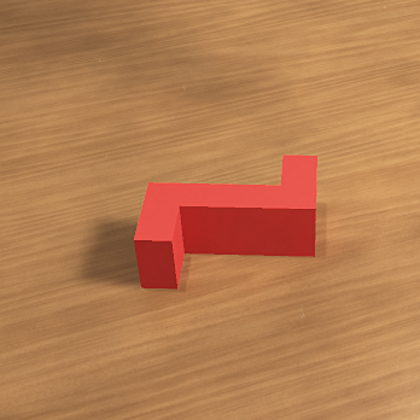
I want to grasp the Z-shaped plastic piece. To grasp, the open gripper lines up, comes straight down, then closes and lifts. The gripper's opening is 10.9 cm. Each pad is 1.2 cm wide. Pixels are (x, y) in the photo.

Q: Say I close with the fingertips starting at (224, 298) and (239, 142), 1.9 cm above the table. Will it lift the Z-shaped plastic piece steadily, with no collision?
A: Yes.
